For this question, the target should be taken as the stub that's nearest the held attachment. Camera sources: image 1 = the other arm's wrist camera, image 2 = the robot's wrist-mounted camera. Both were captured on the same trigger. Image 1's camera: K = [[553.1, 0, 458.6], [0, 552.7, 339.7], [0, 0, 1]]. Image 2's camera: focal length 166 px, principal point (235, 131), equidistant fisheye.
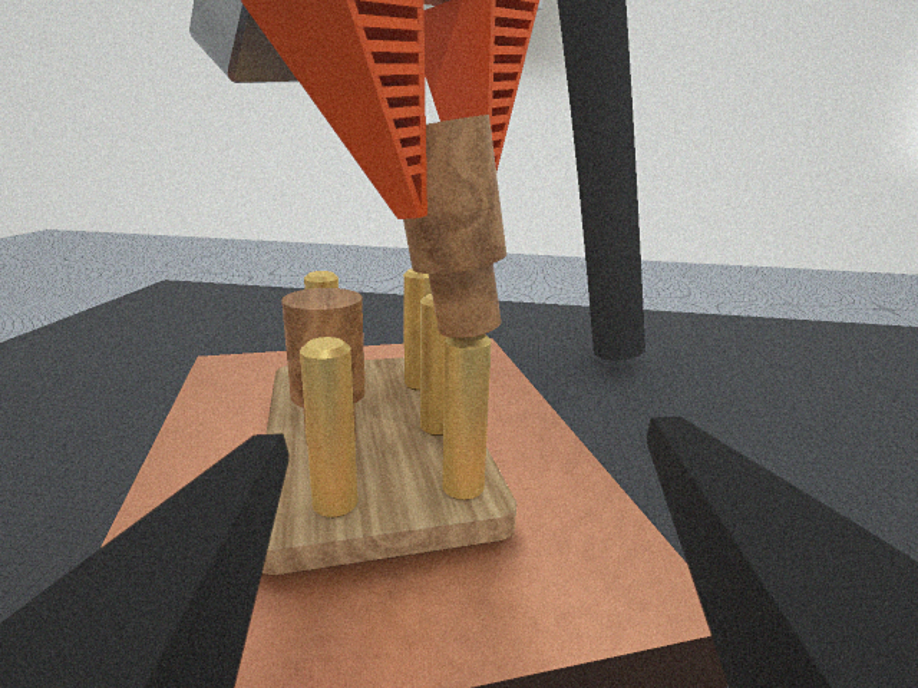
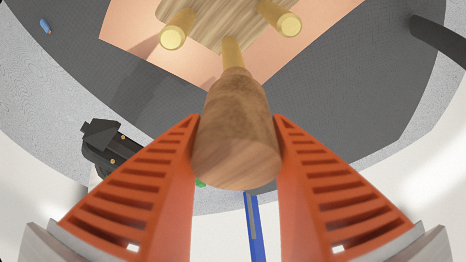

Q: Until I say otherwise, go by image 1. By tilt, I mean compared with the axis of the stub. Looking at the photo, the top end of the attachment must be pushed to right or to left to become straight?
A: right
